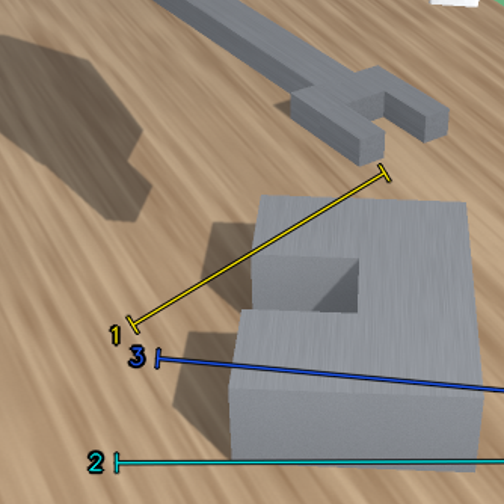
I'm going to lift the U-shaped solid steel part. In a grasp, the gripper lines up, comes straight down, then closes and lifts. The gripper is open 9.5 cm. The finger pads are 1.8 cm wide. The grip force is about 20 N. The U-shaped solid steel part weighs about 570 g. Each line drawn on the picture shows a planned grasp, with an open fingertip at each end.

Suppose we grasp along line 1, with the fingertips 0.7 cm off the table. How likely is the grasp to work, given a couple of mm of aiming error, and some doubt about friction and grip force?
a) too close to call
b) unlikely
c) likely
b
